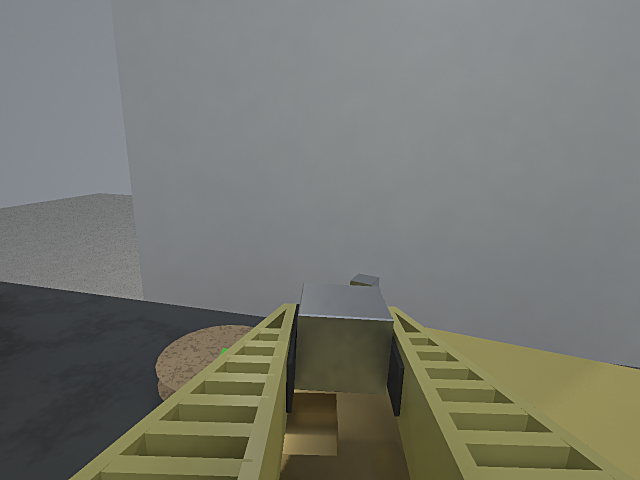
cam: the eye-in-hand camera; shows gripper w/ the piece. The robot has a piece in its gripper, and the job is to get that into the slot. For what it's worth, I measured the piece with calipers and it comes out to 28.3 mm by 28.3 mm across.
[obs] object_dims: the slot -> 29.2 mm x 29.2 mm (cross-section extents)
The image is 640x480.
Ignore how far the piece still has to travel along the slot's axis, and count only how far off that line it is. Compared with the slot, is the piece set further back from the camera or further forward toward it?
Further back
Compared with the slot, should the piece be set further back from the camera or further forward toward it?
Further forward
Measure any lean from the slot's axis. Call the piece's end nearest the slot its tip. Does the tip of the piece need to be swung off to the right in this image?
Yes.
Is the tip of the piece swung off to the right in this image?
No.
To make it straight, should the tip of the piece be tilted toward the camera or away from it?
The tip should be tilted 2° away from the camera.
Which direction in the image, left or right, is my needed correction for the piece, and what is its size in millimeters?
Left, 14.0 mm
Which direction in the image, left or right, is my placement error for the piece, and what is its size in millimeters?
Right, 14.0 mm
